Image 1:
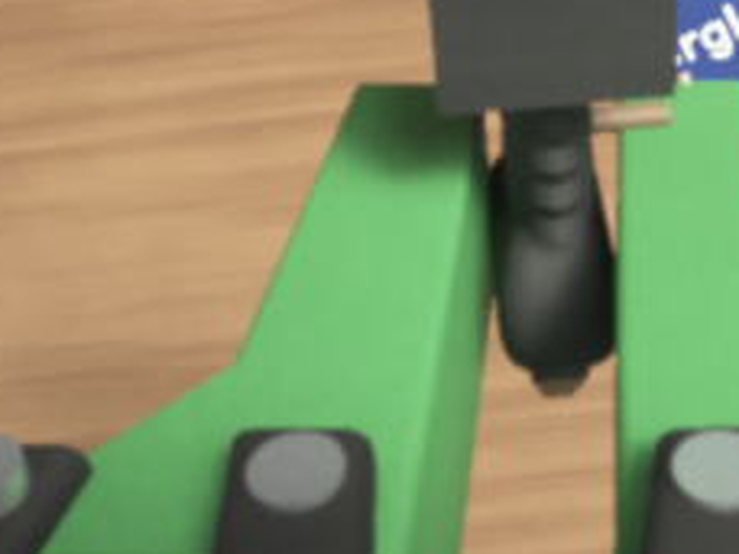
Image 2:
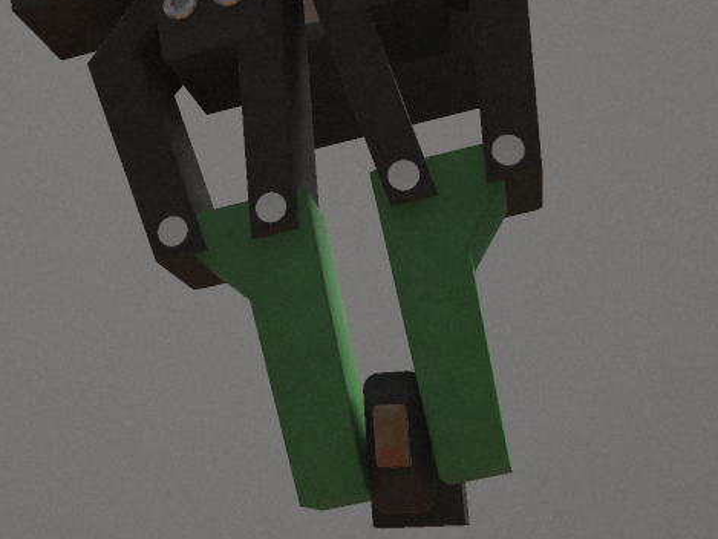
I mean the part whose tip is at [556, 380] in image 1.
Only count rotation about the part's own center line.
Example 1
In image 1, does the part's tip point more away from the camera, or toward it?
away
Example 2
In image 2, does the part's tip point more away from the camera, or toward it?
toward
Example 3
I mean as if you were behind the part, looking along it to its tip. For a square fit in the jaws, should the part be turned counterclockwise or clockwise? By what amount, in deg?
clockwise, 8°
